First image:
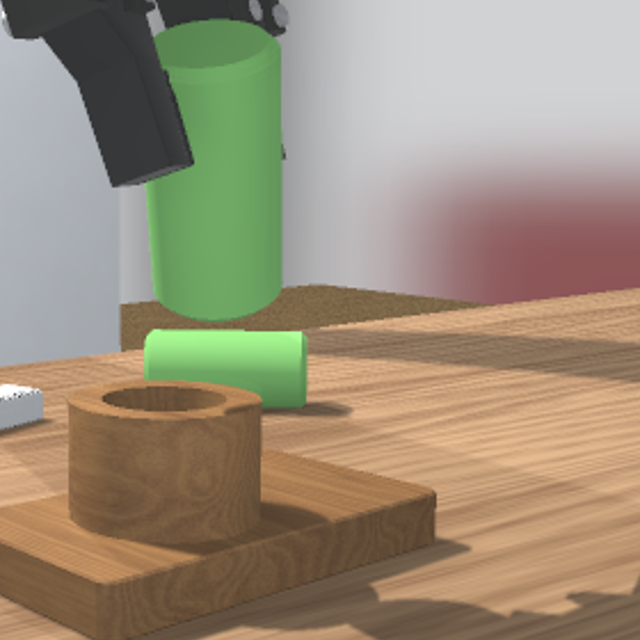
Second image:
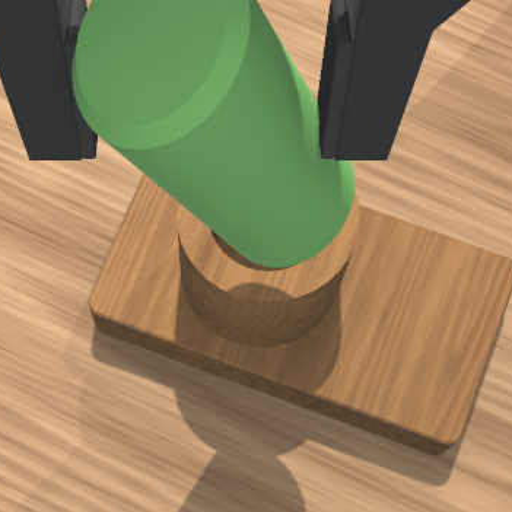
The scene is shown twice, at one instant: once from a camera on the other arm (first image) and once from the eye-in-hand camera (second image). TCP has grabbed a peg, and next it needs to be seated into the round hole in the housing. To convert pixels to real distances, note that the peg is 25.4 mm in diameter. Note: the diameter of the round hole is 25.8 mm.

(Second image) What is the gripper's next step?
Tilt the peg's top 23 deg right and 13 deg to the far side, pivoting on its tip. Shift the peg 4 mm left and 10 mm to the far side. Then push it straight in.

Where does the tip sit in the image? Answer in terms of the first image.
(217, 291)

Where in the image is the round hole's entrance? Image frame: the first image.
(163, 398)

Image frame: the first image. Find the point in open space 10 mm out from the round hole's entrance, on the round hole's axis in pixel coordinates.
(163, 350)

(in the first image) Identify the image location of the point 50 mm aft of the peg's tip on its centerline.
(207, 57)

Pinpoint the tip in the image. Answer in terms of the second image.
(289, 201)

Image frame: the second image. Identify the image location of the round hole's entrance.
(268, 215)

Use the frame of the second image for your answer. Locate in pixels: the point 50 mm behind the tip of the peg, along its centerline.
(158, 48)

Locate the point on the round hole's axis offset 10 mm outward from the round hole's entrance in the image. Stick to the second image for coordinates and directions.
(271, 187)

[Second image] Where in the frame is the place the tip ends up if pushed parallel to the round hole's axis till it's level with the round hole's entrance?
(278, 261)

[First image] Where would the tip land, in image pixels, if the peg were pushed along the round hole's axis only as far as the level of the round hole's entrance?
(216, 401)
